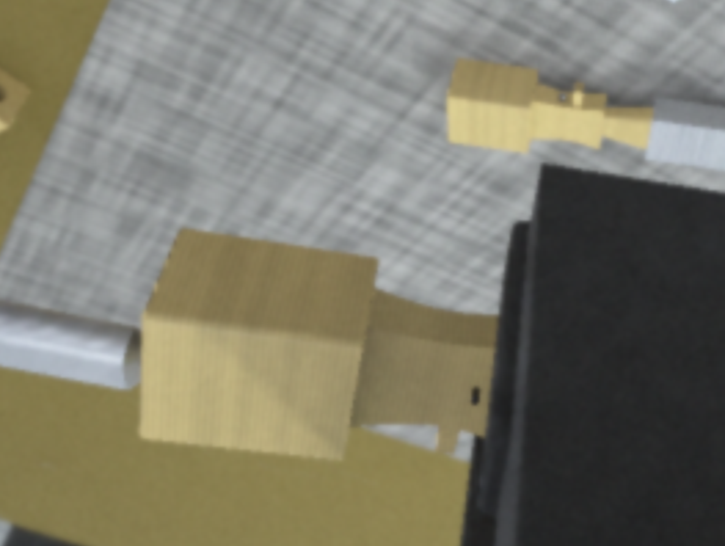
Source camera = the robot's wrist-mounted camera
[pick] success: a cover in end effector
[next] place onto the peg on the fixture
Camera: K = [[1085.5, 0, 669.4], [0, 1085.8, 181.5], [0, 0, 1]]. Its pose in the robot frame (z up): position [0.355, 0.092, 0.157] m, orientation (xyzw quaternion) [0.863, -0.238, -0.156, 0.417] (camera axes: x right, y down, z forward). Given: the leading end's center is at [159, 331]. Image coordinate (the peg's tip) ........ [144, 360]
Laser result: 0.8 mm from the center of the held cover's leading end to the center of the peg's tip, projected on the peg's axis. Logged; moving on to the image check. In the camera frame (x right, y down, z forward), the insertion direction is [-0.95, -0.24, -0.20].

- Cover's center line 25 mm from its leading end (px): [445, 369]
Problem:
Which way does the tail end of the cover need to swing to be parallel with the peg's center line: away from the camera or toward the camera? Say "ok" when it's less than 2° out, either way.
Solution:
ok
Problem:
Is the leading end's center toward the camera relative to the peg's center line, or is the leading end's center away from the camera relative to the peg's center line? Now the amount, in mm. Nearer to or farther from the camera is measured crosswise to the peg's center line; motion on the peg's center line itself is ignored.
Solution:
Toward, 1 mm
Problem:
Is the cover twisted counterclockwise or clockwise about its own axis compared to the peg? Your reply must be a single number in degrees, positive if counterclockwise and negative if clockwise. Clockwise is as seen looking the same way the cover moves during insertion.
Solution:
-19
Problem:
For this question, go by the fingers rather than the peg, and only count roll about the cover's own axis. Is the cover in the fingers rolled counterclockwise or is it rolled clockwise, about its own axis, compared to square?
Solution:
Counterclockwise
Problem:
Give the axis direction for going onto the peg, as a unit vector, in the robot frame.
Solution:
[-0.64, 0.77, 0.00]
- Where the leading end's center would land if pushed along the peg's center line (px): [150, 330]
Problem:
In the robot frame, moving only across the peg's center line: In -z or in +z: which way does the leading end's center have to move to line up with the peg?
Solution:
+z
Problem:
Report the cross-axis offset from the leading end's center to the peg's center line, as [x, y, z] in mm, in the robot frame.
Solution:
[-1.7, -1.4, 1.9]
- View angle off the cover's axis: 80°
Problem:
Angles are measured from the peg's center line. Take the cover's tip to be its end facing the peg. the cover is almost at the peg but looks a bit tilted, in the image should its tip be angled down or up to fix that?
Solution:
its tip should be angled up.
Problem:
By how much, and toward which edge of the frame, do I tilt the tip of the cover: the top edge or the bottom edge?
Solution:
4° toward the top edge
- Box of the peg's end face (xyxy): [139, 341, 149, 379]
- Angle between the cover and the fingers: 93°
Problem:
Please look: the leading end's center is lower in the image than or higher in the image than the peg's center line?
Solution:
Higher
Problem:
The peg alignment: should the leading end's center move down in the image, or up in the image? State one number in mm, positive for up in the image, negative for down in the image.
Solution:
-3
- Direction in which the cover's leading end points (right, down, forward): [-0.96, -0.17, -0.24]
